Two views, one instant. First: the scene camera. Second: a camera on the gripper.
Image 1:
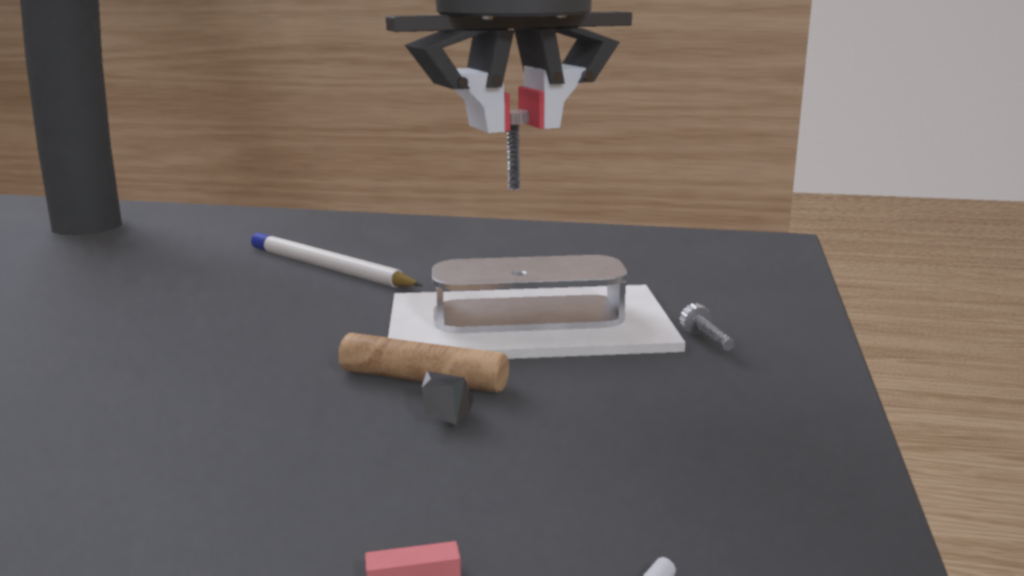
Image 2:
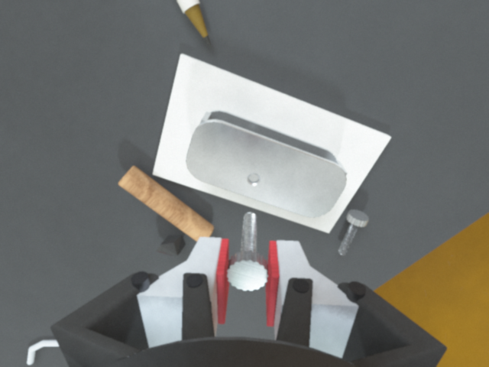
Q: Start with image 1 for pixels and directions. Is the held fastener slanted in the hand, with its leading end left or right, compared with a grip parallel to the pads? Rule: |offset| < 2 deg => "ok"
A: ok
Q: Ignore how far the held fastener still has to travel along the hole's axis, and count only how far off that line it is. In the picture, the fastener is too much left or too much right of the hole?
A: Too much left
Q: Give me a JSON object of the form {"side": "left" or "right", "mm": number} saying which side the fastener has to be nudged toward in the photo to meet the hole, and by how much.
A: {"side": "right", "mm": 1.6}
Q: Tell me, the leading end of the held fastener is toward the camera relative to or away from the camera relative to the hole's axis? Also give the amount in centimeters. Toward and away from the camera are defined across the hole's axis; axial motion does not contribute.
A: Away, 0.09 cm
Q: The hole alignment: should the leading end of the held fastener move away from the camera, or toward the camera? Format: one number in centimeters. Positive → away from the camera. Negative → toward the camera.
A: -0.09
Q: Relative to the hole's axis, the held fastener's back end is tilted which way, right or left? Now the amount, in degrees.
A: Left, 1 deg
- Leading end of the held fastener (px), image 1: (514, 188)
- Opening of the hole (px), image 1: (518, 272)
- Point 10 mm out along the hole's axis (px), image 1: (518, 252)
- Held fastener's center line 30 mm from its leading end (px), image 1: (513, 123)
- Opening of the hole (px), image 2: (253, 179)
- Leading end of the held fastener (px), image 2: (250, 217)
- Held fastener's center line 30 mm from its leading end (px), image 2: (247, 264)
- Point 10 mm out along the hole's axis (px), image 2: (253, 187)
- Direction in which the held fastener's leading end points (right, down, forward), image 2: [0.05, -0.46, 0.89]
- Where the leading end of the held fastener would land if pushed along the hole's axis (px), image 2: (252, 177)
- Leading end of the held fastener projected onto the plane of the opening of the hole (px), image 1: (514, 272)
